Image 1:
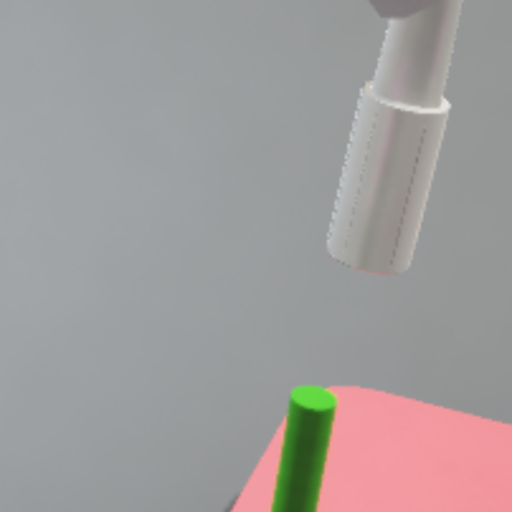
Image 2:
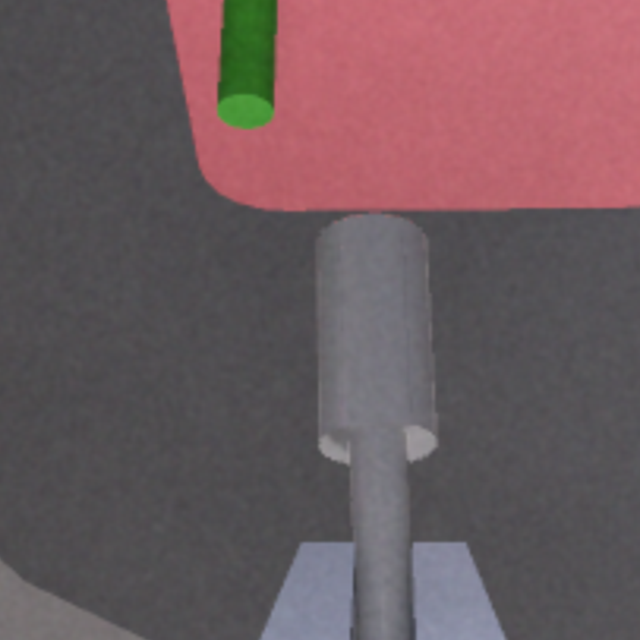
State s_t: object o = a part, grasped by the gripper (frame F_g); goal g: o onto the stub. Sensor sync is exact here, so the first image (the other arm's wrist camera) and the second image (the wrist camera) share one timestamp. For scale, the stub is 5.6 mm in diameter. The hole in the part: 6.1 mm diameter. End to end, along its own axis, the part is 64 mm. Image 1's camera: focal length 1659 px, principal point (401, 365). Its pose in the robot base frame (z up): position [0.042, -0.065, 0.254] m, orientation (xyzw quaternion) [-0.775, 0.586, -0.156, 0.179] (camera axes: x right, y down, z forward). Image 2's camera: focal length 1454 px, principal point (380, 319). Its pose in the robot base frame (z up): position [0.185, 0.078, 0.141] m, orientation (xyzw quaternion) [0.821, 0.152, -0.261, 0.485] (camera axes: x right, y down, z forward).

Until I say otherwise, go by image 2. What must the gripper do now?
Tilt the part's rear end 2° to the near side, pivoting on its leading end. Shift the part 12.4 mm left and 0.6 mm to the near side. Then slide it straight on.
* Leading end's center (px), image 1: (367, 256)
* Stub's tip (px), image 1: (314, 397)
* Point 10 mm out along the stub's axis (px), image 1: (327, 323)
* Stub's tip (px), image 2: (245, 111)
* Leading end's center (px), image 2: (371, 240)
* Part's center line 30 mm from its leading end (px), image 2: (381, 546)
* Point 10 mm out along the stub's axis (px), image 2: (241, 197)
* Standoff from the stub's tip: 14.0 mm
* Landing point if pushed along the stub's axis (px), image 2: (370, 119)
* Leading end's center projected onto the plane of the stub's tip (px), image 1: (348, 356)
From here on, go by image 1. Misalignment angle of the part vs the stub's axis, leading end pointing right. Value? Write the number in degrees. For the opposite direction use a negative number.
-3
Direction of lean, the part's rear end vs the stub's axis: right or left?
Right
